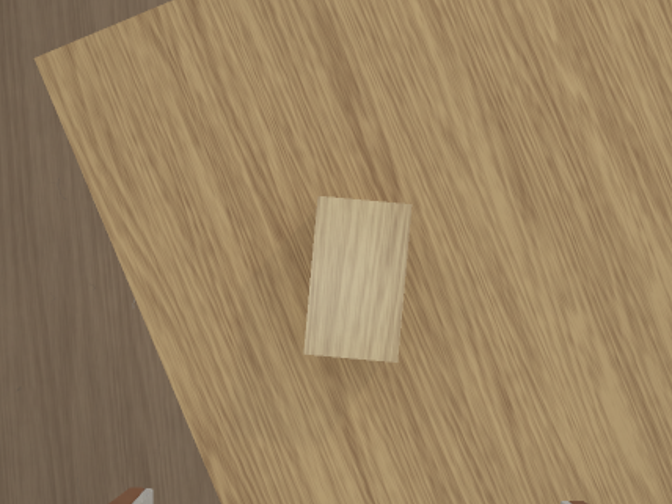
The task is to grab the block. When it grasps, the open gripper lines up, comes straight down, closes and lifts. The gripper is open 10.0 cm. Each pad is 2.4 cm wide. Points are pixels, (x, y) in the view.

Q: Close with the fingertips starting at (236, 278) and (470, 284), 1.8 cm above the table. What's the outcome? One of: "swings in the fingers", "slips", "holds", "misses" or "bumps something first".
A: holds
